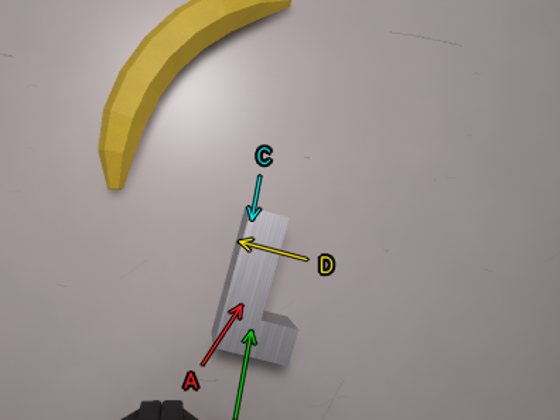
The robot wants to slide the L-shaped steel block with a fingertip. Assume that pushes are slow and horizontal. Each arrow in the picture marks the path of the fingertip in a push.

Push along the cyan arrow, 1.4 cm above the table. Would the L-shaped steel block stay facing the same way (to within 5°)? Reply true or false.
true
